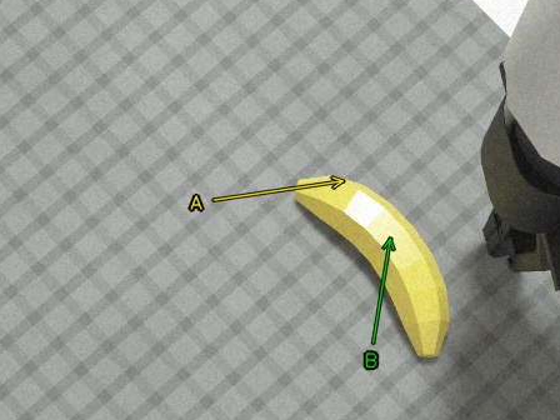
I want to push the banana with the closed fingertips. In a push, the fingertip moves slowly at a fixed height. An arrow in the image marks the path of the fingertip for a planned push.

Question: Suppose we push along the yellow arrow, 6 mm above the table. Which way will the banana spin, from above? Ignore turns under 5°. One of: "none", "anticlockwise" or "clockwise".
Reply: clockwise
